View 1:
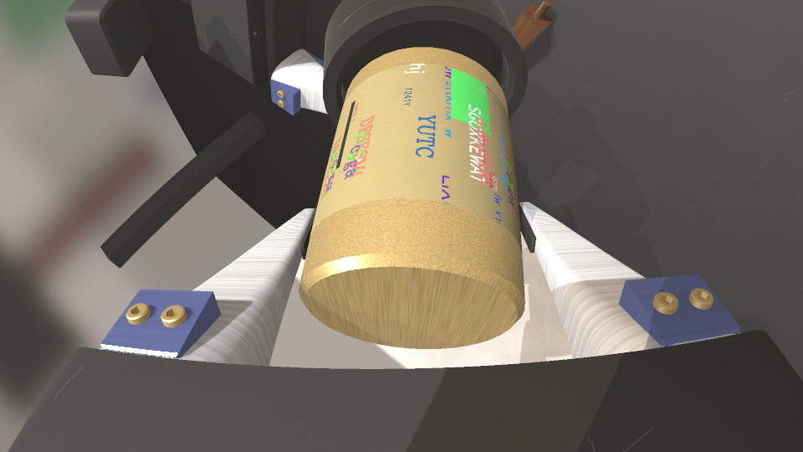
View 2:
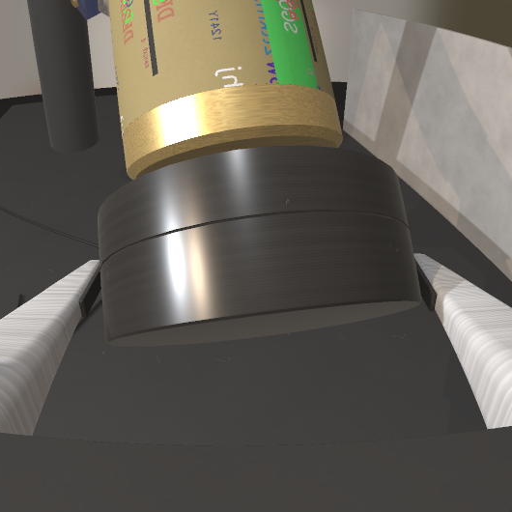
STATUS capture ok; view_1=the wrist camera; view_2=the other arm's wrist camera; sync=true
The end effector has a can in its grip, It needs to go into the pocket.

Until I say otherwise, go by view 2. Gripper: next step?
Tilt the can's rear end 11° away from the camera, pivoting on its leading end. Shift the can 2.8 mm away from the camera. Then guide it straight in.
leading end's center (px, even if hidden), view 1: (425, 111)
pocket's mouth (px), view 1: (427, 93)
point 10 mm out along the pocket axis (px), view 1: (431, 112)
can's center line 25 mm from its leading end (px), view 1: (422, 162)
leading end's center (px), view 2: (236, 166)
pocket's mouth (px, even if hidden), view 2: (249, 210)
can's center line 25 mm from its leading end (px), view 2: (222, 80)
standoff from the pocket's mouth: 12.0 mm
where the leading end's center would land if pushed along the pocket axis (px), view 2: (242, 208)
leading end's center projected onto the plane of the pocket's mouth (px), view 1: (421, 89)

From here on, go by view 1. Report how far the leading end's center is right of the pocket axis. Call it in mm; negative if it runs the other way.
-1.9

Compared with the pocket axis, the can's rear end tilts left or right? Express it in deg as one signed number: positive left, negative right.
+9

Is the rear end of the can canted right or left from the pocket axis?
left
